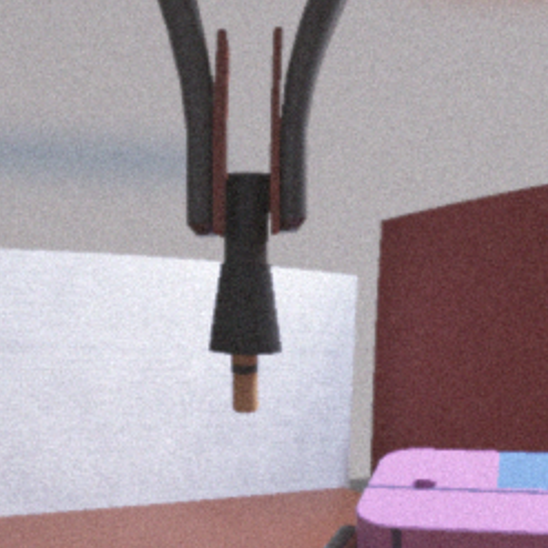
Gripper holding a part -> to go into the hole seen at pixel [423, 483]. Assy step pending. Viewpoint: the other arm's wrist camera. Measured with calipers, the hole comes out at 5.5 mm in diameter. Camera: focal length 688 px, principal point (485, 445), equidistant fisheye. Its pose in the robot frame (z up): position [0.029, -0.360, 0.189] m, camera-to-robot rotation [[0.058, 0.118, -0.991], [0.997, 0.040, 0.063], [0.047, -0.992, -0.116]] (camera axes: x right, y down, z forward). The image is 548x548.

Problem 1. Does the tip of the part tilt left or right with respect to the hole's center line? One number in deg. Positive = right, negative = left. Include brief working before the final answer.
Tip at (245, 410)
30 mm back along its center line: (245, 251)
If it were straight, that would be at (237, 251)
The difference has a component of 8.6 px right
At about 5.37 px/mm, that's 8.6 / 5.37 = 1.6 mm
Its back end leans asin(1.6 / 30) = 3° that way, so its tip points left
=> -3
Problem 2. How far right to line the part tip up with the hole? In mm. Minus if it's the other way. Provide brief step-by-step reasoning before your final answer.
Tip at (245, 410), hole at (423, 483)
Gap along the axis ≈ 18.1 mm
Pushed straight in, it lands at (253, 497)
Its miss has a component of 170.8 px left
Scale that way ≈ 4.93 px/mm
Offset = 170.8 / 4.93 = 34.6 mm
=> +34.6
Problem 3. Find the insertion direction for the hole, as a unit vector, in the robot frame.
[-0.21, 0.03, -0.98]
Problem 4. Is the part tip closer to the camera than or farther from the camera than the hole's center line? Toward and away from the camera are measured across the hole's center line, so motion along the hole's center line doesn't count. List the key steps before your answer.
Tip at (245, 410), hole at (423, 483)
Gap along the axis ≈ 18.1 mm
Pushed straight in, it lands at (253, 497)
Its miss has a component of 4.5 px closer to the camera
Scale that way ≈ 1.91 px/mm
Offset = 4.5 / 1.91 = 2.4 mm
=> Closer
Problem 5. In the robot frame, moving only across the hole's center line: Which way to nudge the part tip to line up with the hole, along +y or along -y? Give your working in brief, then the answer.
Move right ≈ 34.6 mm, along [-0.16, 0.98, 0.07]
Move farther from the camera ≈ 2.4 mm, along [-0.96, -0.17, 0.20]
y: 34.6 × 0.98 + 2.4 × -0.17 = 33.5 mm
=> +y
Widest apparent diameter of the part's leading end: 24 px
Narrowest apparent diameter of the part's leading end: 7 px
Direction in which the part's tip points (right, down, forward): [-0.07, 0.95, 0.31]
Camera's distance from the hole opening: 14.2 cm
